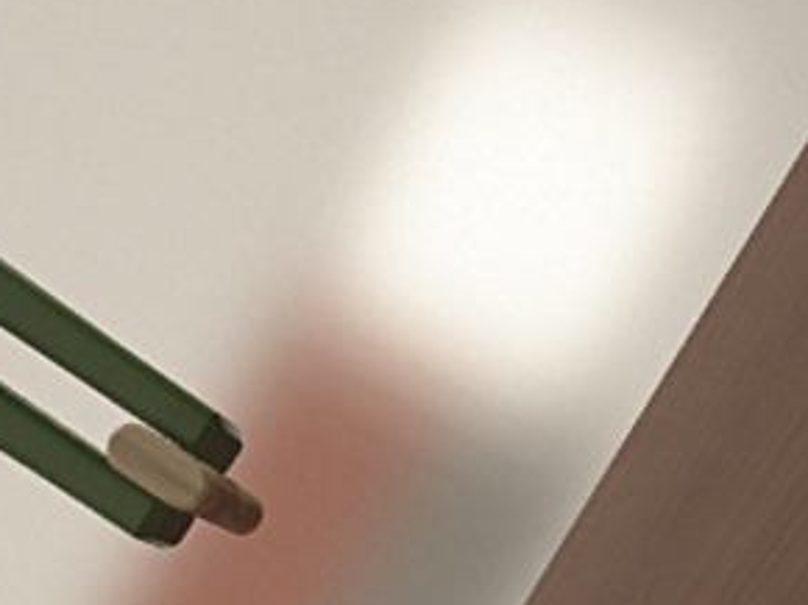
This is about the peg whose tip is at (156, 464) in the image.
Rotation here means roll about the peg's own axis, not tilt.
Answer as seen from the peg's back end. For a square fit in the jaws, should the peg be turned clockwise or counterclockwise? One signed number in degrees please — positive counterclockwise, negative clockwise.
1
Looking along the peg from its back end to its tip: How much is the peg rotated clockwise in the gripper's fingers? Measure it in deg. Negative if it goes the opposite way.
1
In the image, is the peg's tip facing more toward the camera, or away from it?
Toward
